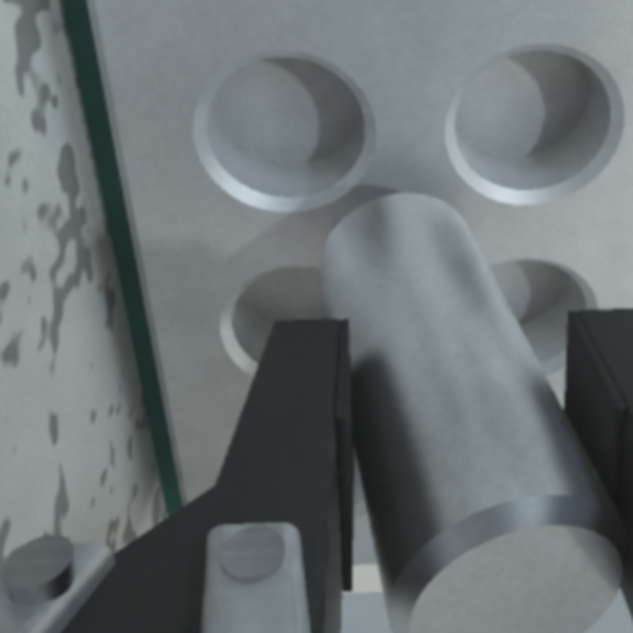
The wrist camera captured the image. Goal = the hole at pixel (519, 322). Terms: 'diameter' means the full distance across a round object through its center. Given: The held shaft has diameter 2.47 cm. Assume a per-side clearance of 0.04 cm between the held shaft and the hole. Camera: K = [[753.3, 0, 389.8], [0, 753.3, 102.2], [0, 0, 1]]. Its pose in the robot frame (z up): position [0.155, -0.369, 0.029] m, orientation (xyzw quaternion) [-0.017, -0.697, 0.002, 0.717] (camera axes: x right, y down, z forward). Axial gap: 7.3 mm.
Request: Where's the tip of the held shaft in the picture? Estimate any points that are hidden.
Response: (395, 253)
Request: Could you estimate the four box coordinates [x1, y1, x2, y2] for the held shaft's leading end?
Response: [329, 197, 458, 306]
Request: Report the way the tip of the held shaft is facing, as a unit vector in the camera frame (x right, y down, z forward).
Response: [-0.20, -0.41, 0.89]
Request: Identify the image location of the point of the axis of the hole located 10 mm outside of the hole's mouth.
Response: (531, 363)
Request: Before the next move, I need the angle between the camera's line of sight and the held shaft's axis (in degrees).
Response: 38°
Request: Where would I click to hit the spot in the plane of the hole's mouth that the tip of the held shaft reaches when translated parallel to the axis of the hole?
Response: (393, 227)
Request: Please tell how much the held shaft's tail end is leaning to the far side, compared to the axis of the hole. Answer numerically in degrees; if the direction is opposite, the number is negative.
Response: +2
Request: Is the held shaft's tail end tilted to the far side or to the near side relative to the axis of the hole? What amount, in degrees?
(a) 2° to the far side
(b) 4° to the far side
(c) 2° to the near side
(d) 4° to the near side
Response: a
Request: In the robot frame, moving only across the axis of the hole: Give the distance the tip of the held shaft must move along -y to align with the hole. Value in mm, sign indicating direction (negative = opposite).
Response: -19.7
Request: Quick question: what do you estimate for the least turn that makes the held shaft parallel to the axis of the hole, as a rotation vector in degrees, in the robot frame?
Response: [-4, 9, 0]
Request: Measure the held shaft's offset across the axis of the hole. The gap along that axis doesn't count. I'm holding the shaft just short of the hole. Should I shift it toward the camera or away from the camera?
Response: I should shift it away from the camera.
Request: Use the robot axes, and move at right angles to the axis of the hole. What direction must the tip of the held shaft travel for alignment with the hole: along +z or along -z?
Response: +z
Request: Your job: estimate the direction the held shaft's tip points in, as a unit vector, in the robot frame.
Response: [-0.90, -0.40, -0.17]
